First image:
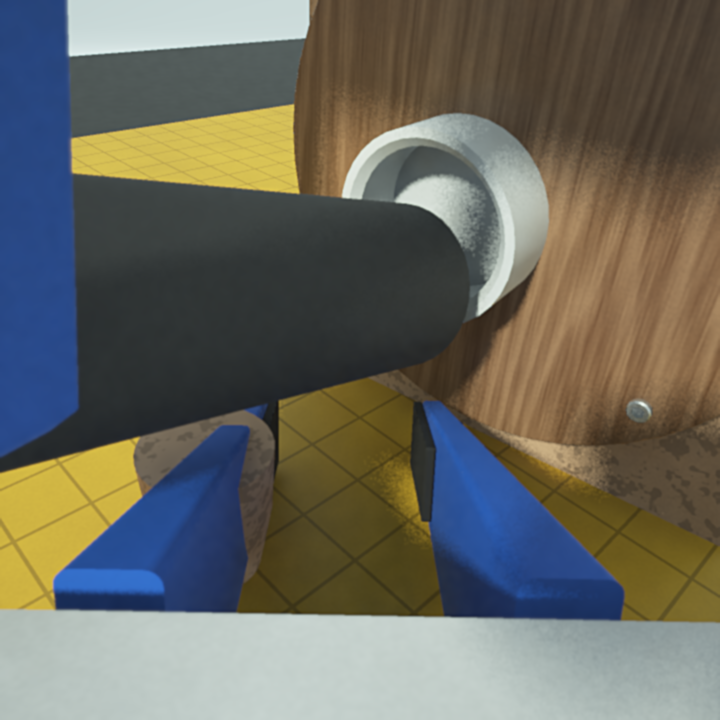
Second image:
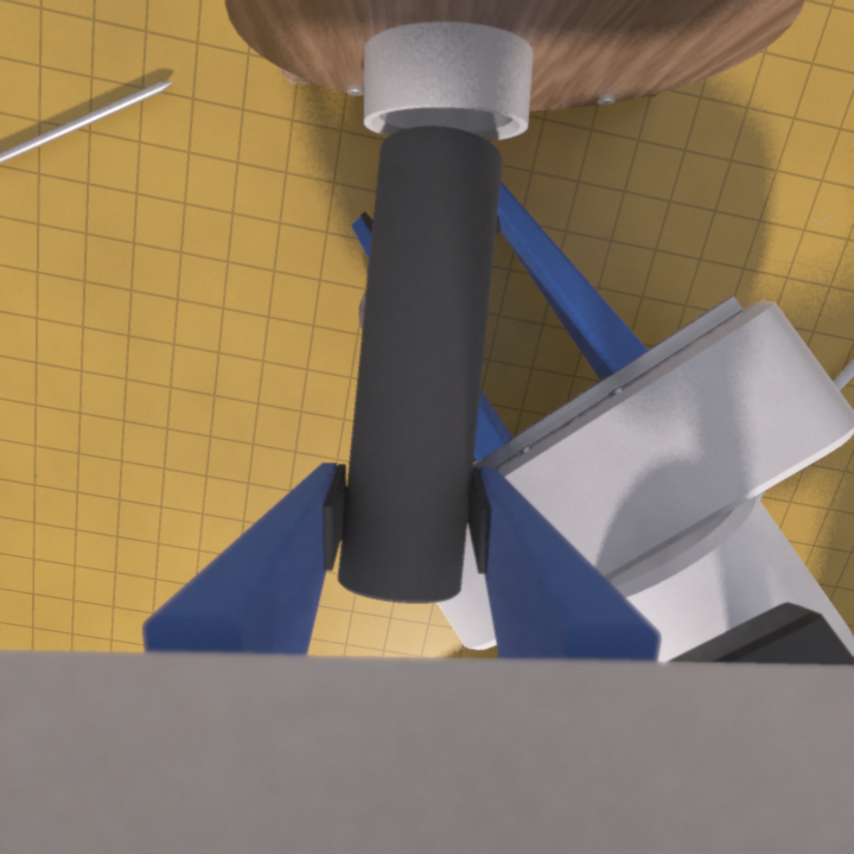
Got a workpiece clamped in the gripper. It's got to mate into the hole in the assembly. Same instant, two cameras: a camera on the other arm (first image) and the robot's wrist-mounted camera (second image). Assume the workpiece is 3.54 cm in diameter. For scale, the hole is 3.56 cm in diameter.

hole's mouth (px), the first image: (420, 232)
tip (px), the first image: (397, 286)
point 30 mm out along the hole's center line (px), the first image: (333, 279)
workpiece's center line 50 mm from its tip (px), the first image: (218, 301)
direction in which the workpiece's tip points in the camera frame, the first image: [0.61, -0.14, 0.78]
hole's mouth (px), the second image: (445, 126)
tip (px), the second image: (440, 159)
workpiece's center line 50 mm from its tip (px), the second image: (424, 331)
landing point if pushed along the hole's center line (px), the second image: (441, 135)
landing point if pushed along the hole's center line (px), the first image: (413, 276)
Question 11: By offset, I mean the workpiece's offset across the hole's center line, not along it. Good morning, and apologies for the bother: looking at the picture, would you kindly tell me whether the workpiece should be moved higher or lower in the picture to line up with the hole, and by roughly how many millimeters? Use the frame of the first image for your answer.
Higher, by 7.6 mm
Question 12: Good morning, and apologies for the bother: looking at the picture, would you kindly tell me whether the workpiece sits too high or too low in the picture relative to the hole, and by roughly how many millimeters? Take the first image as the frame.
Too low, by 7.6 mm
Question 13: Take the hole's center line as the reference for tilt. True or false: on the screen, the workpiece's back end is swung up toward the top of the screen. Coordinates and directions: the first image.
True
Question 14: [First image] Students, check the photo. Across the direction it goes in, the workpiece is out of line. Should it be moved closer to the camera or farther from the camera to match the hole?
Closer
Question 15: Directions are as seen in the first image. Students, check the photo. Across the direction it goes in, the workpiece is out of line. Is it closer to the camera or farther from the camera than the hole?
Farther
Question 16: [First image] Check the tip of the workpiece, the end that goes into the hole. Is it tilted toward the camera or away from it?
Away from it
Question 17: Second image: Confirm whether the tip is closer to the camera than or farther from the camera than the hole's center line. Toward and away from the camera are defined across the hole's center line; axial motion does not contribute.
farther
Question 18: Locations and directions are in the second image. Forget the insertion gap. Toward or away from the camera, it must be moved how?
Toward the camera
